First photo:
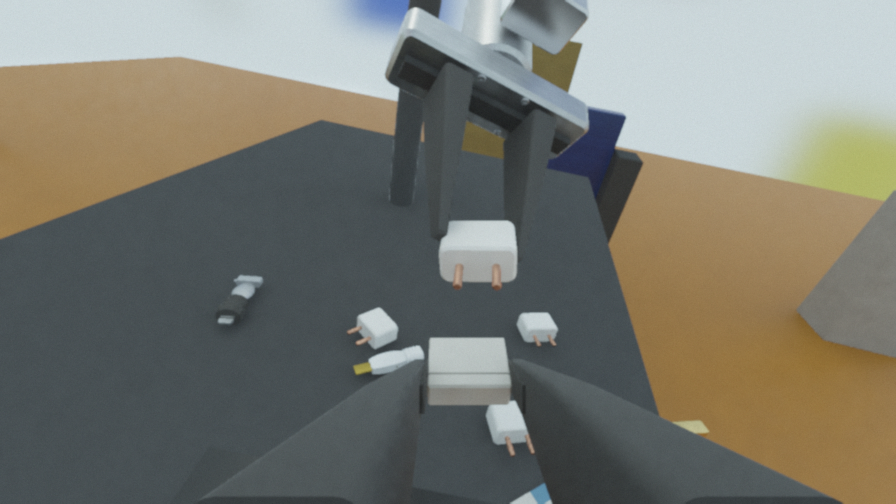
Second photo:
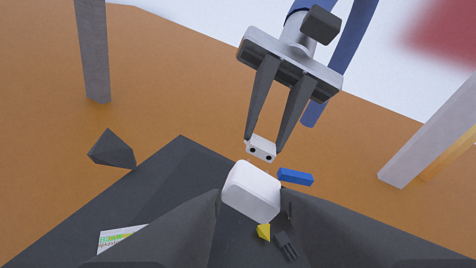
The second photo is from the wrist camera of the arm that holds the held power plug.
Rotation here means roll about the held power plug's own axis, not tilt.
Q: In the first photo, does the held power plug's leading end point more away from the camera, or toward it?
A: toward
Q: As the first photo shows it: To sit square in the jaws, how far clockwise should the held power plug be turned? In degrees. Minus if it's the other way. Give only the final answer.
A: +30
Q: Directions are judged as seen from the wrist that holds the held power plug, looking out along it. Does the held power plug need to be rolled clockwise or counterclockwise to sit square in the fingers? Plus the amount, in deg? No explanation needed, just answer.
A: 30 degrees counterclockwise
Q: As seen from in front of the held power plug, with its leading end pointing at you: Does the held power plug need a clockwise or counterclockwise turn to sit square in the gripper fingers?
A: clockwise
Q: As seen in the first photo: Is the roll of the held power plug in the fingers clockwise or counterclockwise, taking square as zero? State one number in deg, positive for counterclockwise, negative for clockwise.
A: +30
